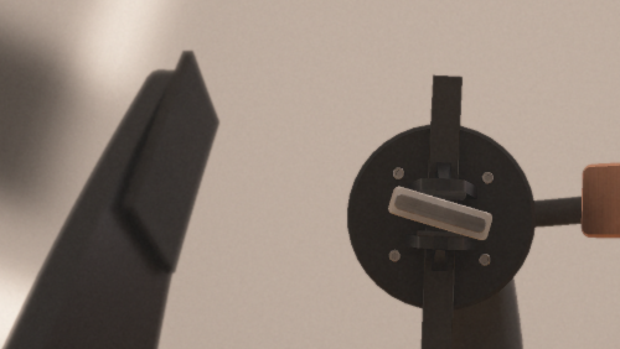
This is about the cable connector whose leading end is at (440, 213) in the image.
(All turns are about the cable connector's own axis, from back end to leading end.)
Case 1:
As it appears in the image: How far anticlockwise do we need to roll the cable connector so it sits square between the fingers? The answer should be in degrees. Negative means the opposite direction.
14

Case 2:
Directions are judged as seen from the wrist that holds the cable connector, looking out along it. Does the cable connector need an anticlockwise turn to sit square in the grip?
No

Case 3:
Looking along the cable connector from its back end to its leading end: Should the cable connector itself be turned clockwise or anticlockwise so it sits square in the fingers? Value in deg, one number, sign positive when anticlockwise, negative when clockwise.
-14
